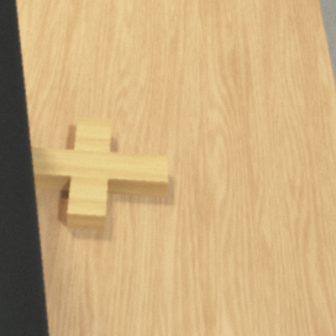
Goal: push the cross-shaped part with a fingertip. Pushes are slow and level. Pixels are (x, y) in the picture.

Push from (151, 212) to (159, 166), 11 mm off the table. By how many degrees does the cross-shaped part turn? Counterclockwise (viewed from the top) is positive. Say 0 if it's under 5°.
22
